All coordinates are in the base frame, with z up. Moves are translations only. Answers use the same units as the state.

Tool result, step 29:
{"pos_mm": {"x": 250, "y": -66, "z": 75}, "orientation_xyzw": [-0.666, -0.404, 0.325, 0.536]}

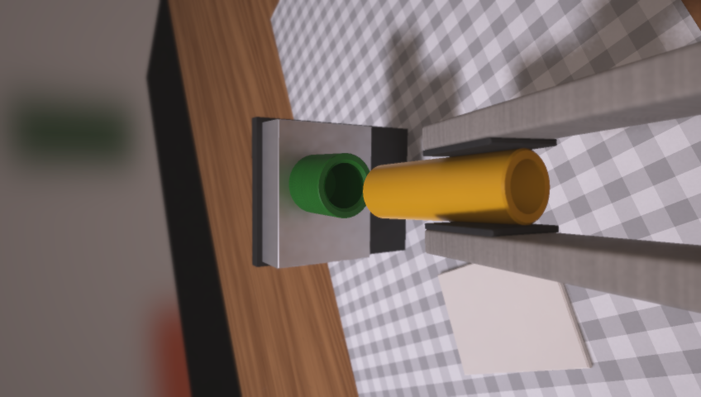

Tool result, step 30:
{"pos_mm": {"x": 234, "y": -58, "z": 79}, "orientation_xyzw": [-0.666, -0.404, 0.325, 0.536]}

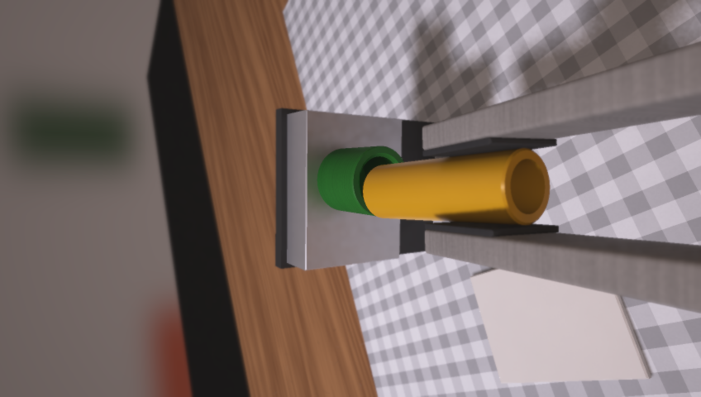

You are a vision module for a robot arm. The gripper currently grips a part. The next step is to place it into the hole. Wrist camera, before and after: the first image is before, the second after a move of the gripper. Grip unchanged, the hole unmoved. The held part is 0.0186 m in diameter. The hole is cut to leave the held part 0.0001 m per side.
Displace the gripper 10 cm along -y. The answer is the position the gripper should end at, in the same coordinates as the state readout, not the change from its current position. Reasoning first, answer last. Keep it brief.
Now at {"x": 234, "y": -58, "z": 79}
Move by {"x": 0, "y": -100, "z": 0}
x: 234 + 0 = 234
y: -58 - 100 = -158
z: 79 + 0 = 79
Answer: {"x": 234, "y": -158, "z": 79}

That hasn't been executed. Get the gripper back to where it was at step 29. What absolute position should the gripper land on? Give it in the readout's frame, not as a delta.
{"x": 250, "y": -66, "z": 75}
